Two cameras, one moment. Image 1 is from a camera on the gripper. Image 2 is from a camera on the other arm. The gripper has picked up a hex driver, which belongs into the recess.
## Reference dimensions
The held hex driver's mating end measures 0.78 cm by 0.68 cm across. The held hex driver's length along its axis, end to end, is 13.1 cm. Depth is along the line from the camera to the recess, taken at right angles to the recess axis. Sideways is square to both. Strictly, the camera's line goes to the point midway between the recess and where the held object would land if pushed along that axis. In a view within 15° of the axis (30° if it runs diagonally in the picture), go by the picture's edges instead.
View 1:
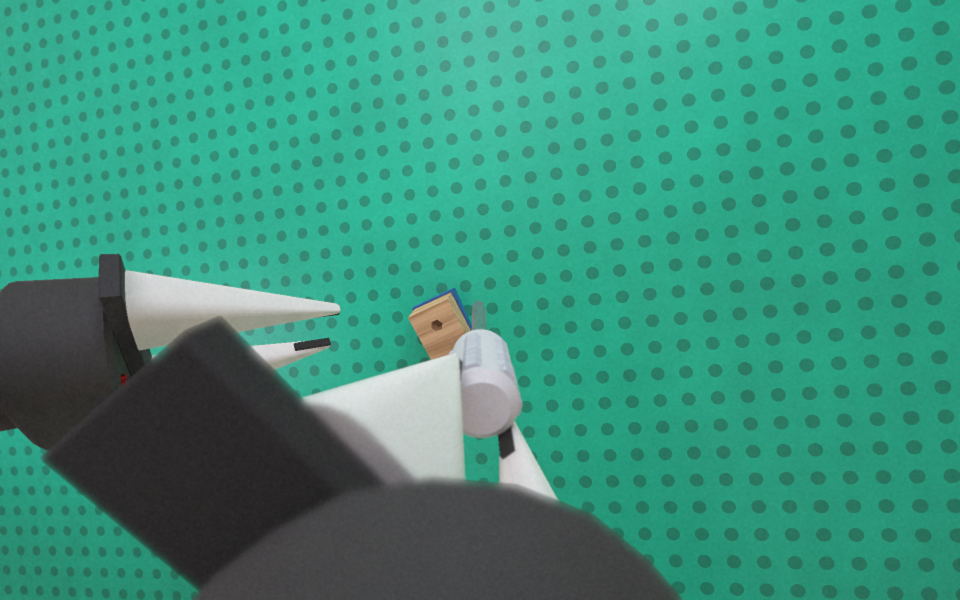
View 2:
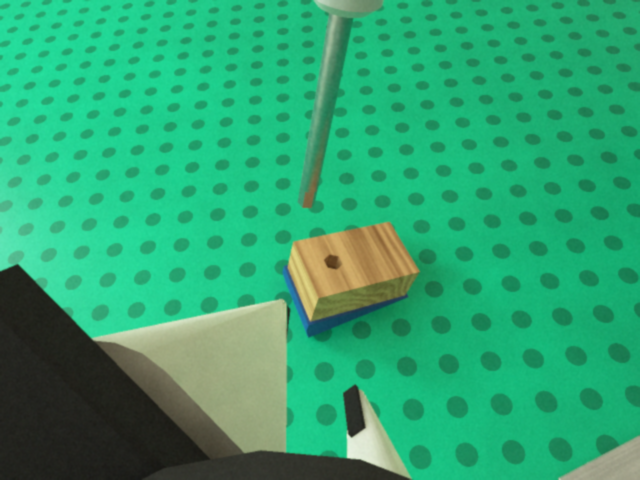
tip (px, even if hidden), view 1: (478, 305)
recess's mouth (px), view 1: (436, 325)
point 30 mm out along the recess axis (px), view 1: (428, 341)
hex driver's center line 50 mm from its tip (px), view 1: (479, 329)
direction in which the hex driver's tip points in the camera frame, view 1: [-0.01, -0.22, 0.97]
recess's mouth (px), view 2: (333, 261)
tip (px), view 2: (306, 203)
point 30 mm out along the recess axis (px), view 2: (349, 214)
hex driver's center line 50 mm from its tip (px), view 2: (324, 104)
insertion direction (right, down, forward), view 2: [-0.17, 0.60, 0.78]
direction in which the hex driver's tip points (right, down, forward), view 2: [-0.15, 0.65, 0.74]
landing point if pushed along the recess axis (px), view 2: (305, 208)
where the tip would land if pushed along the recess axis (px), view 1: (478, 304)
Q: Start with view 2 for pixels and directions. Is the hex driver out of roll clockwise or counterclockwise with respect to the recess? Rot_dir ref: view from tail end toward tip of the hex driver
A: counterclockwise
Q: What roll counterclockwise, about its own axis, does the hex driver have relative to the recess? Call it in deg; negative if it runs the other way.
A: 13
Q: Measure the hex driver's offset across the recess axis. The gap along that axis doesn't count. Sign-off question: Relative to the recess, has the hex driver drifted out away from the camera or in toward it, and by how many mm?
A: Out away from the camera, 25.0 mm
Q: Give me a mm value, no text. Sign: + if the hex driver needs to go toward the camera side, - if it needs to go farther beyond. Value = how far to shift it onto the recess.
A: 25.0
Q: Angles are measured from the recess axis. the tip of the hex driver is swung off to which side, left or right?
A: right
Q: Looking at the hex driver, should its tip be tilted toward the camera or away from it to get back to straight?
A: away
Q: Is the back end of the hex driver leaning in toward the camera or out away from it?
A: away
